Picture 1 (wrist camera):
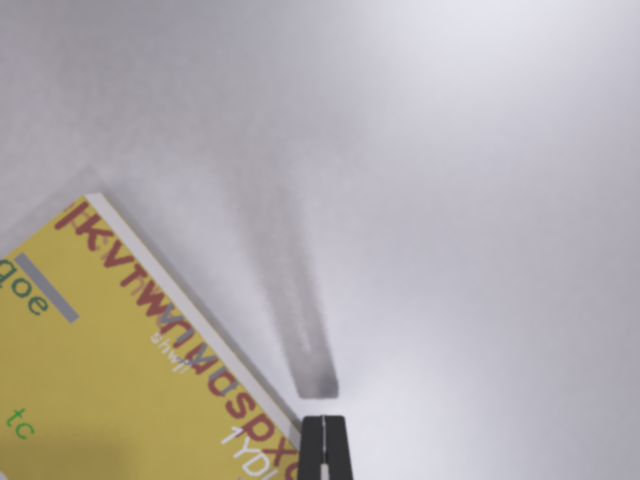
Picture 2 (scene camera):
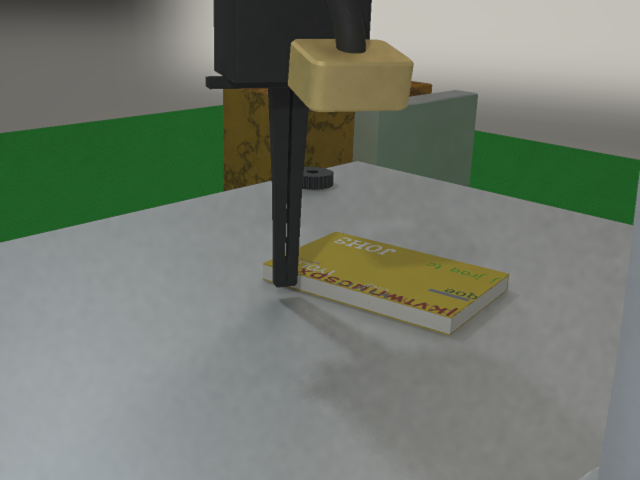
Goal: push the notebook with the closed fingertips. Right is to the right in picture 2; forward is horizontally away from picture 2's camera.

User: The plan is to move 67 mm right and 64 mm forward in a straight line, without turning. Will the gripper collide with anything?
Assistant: Yes.
